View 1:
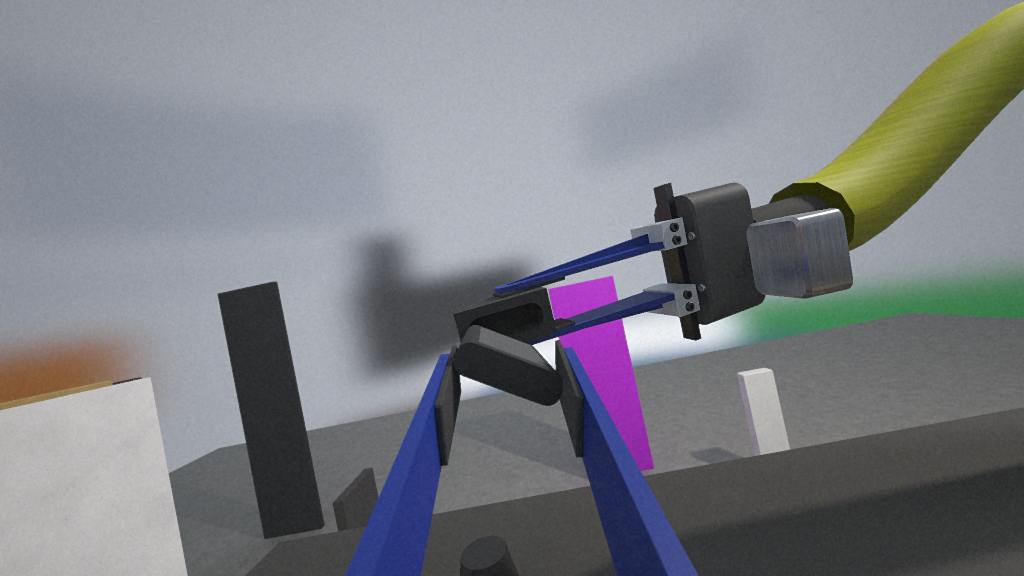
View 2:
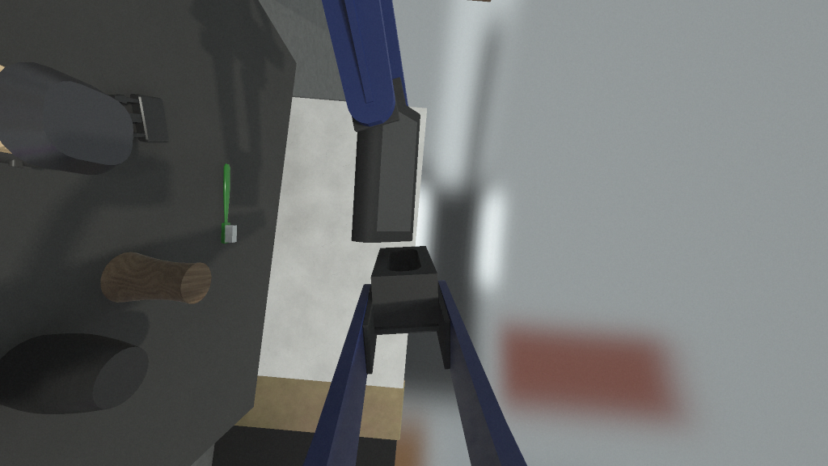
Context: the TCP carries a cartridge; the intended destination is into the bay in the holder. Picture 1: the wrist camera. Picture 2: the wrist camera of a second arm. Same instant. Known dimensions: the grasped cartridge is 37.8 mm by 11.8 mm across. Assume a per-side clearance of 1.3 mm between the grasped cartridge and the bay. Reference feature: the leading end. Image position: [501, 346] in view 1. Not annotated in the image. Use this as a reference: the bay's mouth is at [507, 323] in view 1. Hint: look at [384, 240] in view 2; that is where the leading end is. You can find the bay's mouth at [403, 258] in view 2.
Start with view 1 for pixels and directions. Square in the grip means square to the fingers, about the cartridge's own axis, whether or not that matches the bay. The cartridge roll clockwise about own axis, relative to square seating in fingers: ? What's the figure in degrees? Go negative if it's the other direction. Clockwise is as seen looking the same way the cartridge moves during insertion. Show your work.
Across its leading end, its midline runs from [465, 333] to [535, 358]
Square in the fingers, that would run from [463, 348] to [538, 343]
So it's rolled about 24° clockwise
So: 24

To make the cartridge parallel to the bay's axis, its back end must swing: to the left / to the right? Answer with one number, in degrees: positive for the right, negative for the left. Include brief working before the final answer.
Leading end at [501, 346]
50 mm back along its center line: [506, 365]
If it were straight, that would be at [525, 374]
The difference has a component of 18.6 px to the left
At about 2.63 px/mm, that's 18.6 / 2.63 = 7.1 mm
Its back end leans asin(7.1 / 50) = 8° that way, so its leading end points to the right
So: 8

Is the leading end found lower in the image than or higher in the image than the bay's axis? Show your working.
Leading end at [501, 346], bay at [507, 323]
Gap along the axis ≈ 7.3 mm
Pushed straight in, it lands at [498, 343]
Its miss has a component of 19.2 px toward the bottom of the picture
Scale that way ≈ 1.88 px/mm
Offset = 19.2 / 1.88 = 10.2 mm
So: lower

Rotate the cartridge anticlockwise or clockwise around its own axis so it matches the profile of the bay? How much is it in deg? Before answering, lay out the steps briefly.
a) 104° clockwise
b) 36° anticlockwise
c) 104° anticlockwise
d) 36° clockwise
Across its leading end, its midline runs from [465, 333] to [535, 358]
Matched to the bay, that would run from [464, 356] to [536, 336]
So it's rolled about 36° clockwise
So: b

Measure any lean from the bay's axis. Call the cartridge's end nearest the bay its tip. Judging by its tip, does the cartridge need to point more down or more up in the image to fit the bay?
up

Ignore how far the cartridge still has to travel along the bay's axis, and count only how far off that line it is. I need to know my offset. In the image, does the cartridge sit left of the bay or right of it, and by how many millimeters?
Left of it, 4.5 mm

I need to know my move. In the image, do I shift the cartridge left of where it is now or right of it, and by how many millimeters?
Right of it, 4.5 mm
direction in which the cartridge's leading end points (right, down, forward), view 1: [-0.07, 0.01, 1.00]
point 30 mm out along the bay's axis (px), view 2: [400, 192]
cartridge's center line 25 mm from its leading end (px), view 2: [387, 188]
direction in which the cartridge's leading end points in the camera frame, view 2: [-0.06, 1.00, 0.04]
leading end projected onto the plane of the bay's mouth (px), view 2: [385, 255]

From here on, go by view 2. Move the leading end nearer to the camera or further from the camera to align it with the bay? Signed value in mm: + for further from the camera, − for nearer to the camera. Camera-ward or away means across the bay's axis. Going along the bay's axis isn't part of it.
-7.2

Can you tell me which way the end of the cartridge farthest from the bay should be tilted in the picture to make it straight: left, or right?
Left
